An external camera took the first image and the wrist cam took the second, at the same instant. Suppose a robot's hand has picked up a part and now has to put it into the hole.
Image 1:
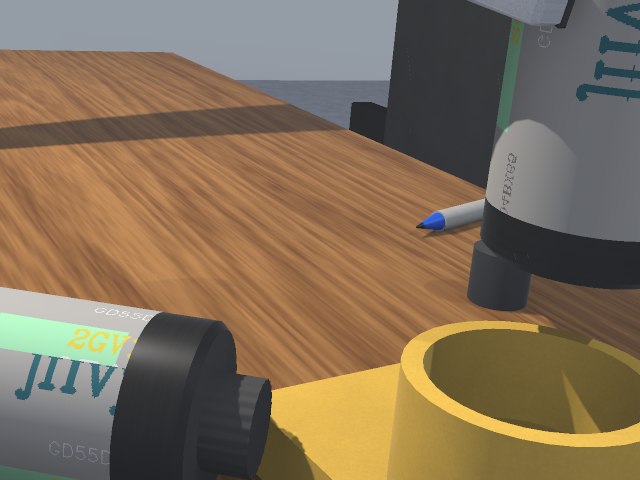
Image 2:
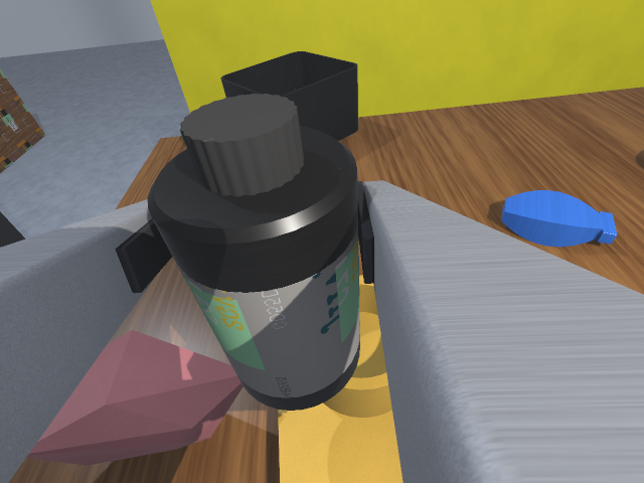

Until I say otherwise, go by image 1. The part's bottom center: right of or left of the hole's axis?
right

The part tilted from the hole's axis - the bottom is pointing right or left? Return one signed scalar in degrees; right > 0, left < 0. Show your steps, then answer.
Bottom at (577, 254)
50 mm back along its center line: (616, 49)
If it were straight, that would be at (614, 49)
The difference has a component of 1.8 px right
At about 4.55 px/mm, that's 1.8 / 4.55 = 0.4 mm
Its rear end leans asin(0.4 / 50) = 0° that way
So: 0

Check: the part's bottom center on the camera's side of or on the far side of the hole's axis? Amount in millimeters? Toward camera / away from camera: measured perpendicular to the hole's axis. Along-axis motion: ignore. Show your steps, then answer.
Image 1: bottom at (577, 254), hole at (536, 375)
Image 2: bottom at (298, 348), hole at (358, 325)
Let g be the gap along the axis, d the offset away from image 1's camera, and s the offset to the right in image 1
s ≈ 4.5 mm
In image 1 it looks 30.8 mm out along the axis: 0.91 g + 0.42 d = 30.8
In image 2 it looks -8.6 mm out along the axis: 0.54 g - 0.66 d + 0.53 s = -8.6
Solving: g = 19.0 mm, d = 32.2 mm
So: 32.2 mm to the far side
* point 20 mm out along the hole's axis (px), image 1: (550, 291)
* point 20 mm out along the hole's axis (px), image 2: (358, 300)
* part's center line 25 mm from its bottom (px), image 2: (288, 310)
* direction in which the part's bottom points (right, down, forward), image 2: [0.08, 0.73, 0.67]
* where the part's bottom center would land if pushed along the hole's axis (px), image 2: (304, 370)
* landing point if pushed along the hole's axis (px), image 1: (564, 326)
